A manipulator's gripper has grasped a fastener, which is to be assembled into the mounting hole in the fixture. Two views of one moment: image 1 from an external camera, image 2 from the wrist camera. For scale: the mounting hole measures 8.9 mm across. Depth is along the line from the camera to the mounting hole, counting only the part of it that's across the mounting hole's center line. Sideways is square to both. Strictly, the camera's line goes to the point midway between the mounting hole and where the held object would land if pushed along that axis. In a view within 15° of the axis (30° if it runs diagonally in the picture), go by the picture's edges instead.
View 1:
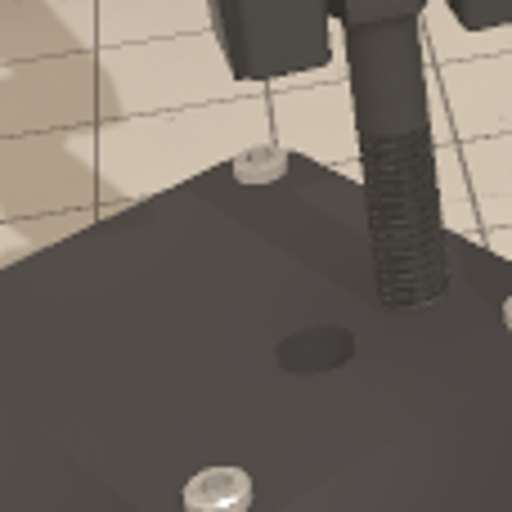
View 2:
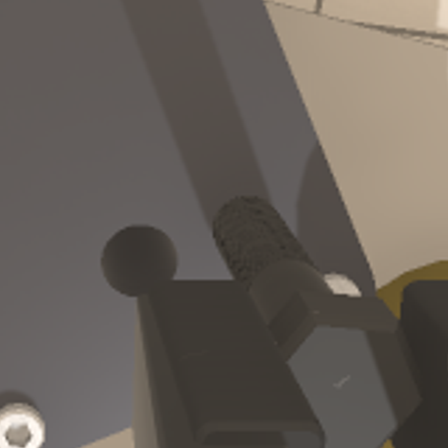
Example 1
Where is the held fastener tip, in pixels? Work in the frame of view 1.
(414, 291)
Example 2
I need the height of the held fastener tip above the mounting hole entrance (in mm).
1.0
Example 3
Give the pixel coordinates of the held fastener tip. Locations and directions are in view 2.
(245, 227)
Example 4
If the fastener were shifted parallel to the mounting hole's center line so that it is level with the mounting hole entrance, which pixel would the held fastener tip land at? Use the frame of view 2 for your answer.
(243, 224)
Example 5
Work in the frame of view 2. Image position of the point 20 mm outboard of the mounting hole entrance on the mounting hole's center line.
(162, 331)
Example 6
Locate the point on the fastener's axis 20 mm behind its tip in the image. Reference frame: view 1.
(393, 123)
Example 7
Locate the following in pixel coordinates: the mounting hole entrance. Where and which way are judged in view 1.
(316, 349)
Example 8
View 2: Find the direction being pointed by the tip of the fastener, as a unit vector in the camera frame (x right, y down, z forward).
[0.00, -0.24, 0.97]
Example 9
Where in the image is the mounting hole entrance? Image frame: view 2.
(139, 261)
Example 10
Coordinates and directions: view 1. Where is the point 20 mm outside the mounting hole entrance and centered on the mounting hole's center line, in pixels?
(291, 178)
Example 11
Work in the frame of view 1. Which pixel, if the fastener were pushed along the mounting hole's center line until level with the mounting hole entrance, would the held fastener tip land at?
(415, 299)
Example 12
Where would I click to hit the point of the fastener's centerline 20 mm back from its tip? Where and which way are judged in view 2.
(286, 294)
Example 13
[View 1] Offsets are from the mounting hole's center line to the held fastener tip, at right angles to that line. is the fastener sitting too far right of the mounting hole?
yes
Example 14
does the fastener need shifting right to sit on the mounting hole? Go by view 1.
no
